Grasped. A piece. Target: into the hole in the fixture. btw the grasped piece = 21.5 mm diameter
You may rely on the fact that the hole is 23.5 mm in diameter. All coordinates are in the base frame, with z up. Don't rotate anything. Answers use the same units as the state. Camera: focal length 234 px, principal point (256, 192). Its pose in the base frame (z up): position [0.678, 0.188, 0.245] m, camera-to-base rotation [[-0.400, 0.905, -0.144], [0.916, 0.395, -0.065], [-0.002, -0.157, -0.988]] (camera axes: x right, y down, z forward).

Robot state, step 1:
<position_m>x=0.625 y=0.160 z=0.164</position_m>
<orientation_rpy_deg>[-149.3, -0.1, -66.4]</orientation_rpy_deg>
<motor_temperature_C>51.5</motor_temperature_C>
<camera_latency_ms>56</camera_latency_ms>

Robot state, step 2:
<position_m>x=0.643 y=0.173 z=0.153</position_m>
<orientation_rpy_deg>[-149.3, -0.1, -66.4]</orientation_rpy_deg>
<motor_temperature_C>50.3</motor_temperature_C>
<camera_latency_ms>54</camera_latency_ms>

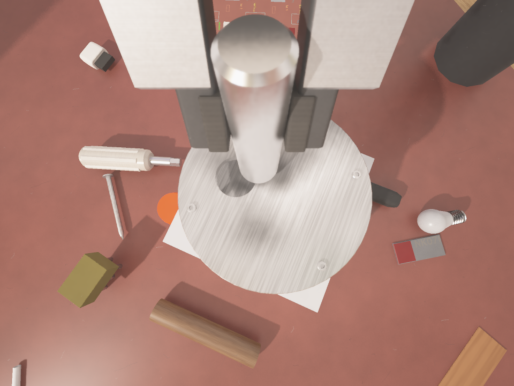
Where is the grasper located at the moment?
x=0.643 y=0.173 z=0.153
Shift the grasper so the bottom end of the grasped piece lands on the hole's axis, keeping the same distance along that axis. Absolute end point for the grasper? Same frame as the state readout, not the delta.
x=0.653 y=0.163 z=0.153
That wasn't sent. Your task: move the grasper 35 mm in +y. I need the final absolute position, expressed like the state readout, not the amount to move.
x=0.643 y=0.208 z=0.153
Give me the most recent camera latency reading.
54 ms
